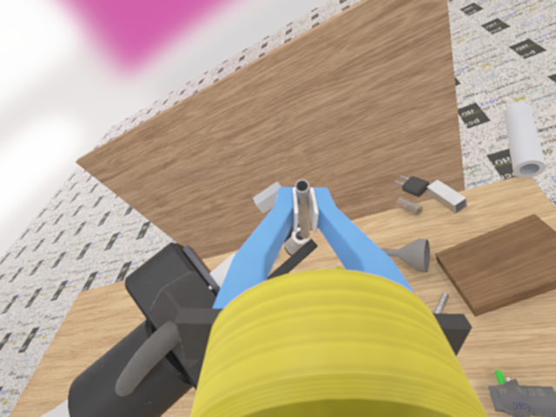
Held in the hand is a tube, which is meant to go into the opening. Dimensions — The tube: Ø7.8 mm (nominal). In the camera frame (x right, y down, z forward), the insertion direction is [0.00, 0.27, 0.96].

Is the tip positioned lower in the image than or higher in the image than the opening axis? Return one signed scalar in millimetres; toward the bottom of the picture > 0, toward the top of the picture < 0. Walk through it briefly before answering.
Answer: Tip at [305, 234], opening at [300, 235]
Gap along the axis ≈ 13.4 mm
Pushed straight in, it lands at [303, 237]
Its miss has a component of 1.7 px toward the bottom of the picture
Scale that way ≈ 1.1 px/mm
Offset = 1.7 / 1.1 = 1.5 mm
Final answer: 1.5
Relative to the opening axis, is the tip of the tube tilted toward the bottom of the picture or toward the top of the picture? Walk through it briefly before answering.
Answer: Tip at [305, 234]
50 mm back along its center line: [303, 214]
If it were straight, that would be at [311, 221]
The difference has a component of 7.0 px toward the top of the picture
At about 1.4 px/mm, that's 7.0 / 1.4 = 5.0 mm
Its back end leans asin(5.0 / 50) = 6° that way, so its tip points toward the bottom of the picture
Final answer: down
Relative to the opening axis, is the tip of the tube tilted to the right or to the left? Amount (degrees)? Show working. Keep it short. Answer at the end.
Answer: Tip at [305, 234]
50 mm back along its center line: [303, 214]
If it were straight, that would be at [311, 221]
The difference has a component of 7.7 px to the left
At about 1.44 px/mm, that's 7.7 / 1.44 = 5.3 mm
Its back end leans asin(5.3 / 50) = 6° that way, so its tip points to the right
Final answer: right, 6°
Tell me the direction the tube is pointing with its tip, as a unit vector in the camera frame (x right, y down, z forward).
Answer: [0.11, 0.36, 0.93]
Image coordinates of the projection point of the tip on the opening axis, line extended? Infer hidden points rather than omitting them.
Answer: [301, 232]
